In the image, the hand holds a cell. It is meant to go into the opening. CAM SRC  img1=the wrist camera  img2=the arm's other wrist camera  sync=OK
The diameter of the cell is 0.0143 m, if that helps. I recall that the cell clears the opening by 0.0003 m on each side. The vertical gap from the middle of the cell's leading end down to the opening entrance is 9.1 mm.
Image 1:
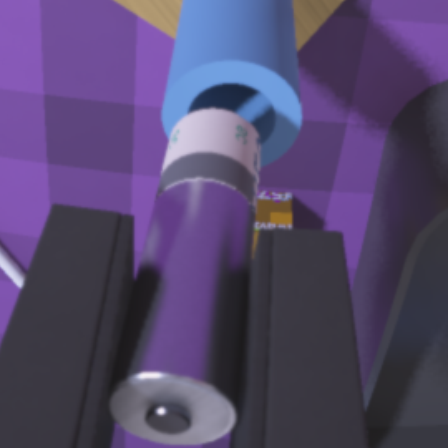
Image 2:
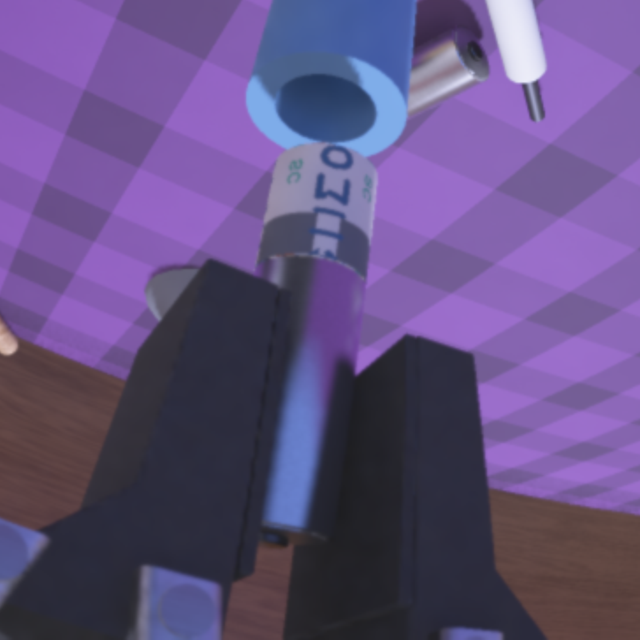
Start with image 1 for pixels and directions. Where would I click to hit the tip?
[215, 145]
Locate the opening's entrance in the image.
[231, 119]
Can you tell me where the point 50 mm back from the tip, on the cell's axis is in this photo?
[169, 414]
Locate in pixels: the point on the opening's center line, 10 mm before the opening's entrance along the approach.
[229, 157]
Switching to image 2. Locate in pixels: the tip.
[326, 171]
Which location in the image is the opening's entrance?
[325, 110]
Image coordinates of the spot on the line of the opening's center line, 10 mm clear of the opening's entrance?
[315, 164]
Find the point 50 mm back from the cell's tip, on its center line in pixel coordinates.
[267, 534]
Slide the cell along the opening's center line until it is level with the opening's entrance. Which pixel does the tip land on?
[334, 121]
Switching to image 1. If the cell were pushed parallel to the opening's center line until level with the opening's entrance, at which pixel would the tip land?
[218, 110]
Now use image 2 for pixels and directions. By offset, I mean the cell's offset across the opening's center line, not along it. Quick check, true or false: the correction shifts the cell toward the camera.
True
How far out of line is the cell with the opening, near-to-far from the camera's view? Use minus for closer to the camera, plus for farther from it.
+2 mm
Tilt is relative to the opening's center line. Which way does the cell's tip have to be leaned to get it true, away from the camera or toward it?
Away
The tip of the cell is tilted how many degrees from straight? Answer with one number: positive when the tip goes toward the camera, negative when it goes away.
+3°
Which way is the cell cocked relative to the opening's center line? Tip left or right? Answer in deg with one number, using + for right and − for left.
-1
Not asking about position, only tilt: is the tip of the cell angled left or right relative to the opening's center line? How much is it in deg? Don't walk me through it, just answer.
Left, 1°
